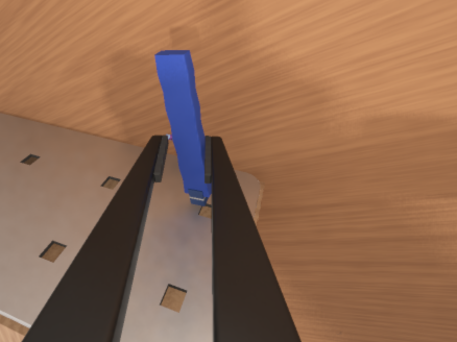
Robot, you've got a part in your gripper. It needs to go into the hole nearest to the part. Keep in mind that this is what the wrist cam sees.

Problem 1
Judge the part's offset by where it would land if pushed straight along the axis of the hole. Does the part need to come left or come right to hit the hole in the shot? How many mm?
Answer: Right, 3.3 mm
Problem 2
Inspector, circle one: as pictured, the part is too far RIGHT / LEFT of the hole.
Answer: Left
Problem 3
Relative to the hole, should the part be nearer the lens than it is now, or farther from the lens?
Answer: Nearer
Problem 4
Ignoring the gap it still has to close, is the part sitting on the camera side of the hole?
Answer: No
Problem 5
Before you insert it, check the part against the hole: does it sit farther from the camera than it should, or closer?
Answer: Farther
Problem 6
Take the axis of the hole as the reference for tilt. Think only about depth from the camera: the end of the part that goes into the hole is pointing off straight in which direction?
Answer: Toward the camera
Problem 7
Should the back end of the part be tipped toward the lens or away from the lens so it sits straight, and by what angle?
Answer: Toward the lens, 4°
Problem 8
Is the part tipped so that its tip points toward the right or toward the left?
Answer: Its tip points toward the right.
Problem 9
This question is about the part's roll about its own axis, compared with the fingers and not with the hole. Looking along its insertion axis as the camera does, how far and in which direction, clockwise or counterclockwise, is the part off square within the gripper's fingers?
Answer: It's 21° clockwise off square in the fingers.
